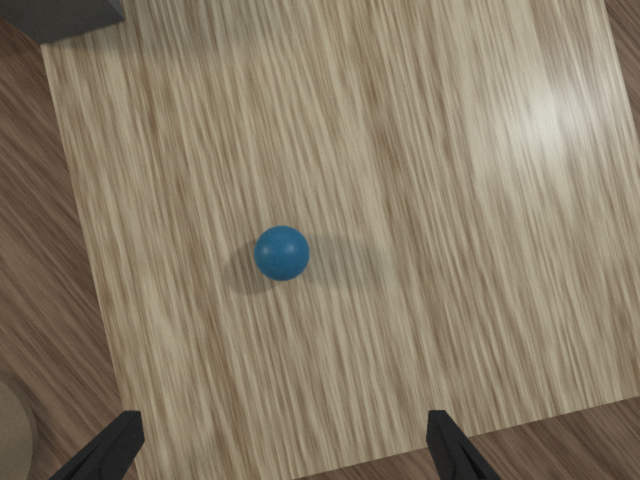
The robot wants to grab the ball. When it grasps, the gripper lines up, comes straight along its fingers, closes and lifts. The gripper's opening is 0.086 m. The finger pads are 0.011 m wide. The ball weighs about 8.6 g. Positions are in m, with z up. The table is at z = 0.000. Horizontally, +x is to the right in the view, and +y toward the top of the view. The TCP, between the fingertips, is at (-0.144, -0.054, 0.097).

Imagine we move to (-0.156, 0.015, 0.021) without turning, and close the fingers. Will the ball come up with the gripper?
No.

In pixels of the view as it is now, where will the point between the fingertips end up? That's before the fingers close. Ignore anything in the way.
(275, 216)

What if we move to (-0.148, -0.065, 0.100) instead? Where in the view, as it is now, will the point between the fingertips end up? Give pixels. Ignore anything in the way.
(269, 471)

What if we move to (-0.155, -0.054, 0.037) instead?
(273, 359)

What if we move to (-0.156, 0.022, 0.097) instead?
(247, 176)

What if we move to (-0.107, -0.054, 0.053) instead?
(380, 371)
